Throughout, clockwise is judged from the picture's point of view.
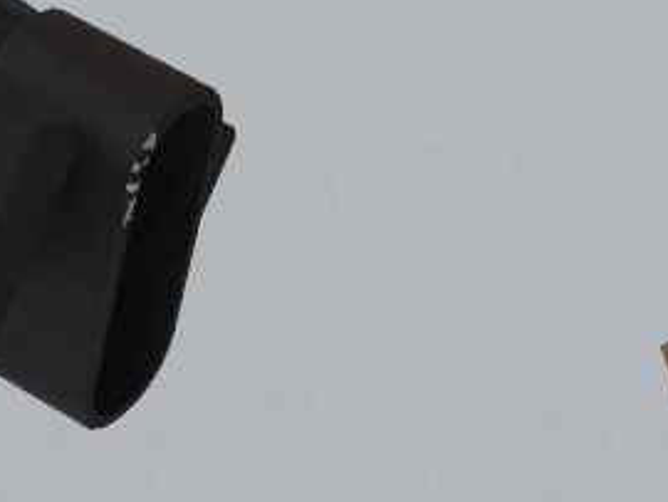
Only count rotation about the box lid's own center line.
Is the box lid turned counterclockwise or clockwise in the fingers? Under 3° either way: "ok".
counterclockwise

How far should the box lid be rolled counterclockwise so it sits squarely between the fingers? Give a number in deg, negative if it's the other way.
-23.8

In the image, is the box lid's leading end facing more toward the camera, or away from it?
toward
